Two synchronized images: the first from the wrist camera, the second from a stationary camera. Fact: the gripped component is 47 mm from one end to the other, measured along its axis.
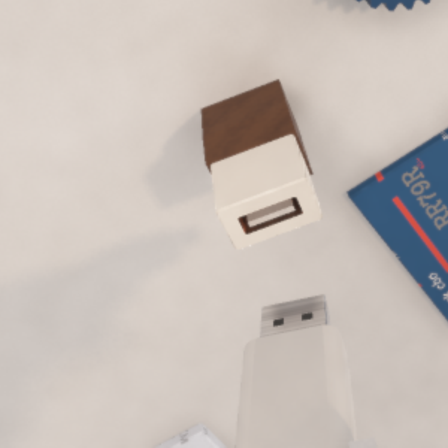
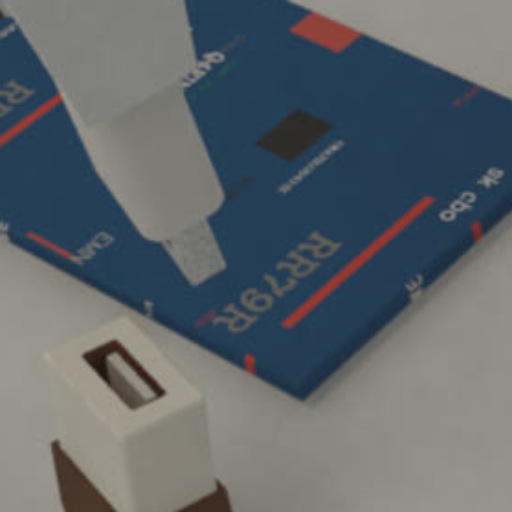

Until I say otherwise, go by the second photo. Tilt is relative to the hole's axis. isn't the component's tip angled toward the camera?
no

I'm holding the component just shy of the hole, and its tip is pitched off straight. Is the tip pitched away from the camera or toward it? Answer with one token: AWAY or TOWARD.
AWAY

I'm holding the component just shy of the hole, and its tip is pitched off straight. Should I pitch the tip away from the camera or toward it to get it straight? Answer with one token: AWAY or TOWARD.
TOWARD

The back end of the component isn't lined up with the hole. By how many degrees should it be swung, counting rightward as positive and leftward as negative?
+11°

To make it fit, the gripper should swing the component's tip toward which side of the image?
Left

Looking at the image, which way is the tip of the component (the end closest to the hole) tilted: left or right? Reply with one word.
right

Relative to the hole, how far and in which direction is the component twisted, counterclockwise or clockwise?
It's twisted 5° clockwise.

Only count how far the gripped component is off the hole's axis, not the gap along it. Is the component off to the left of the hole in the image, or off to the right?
It's off to the right.

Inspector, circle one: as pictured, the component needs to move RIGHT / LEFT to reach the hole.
Left

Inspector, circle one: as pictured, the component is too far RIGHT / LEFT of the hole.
Right

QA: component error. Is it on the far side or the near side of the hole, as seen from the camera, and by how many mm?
Far side, 3.4 mm

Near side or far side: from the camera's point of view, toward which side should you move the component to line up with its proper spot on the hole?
Near side

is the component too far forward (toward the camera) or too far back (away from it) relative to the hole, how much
too far back, 3.4 mm
